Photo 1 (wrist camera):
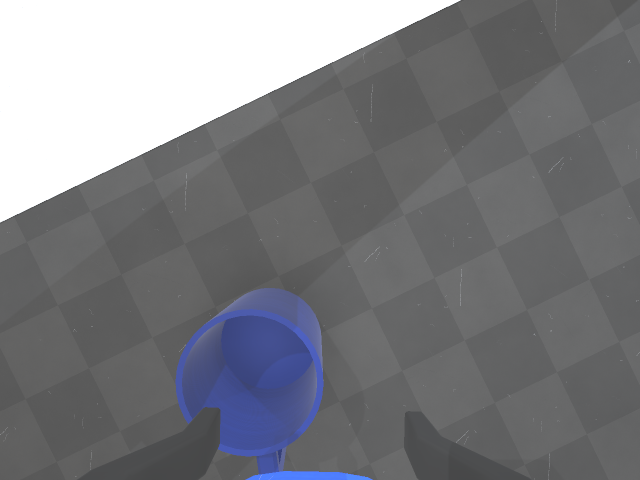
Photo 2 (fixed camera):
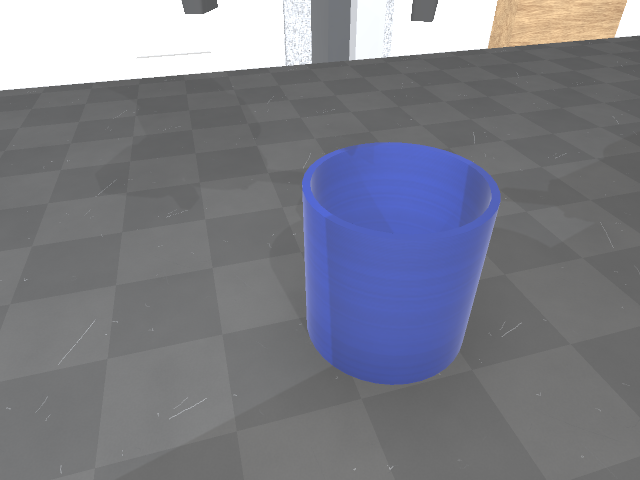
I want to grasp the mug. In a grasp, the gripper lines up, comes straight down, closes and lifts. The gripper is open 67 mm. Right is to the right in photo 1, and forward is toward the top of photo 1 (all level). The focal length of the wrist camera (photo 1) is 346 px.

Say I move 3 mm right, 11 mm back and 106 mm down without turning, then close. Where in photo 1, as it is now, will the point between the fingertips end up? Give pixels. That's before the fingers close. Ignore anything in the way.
[319, 358]

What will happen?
It's held firmly, and lifts cleanly.
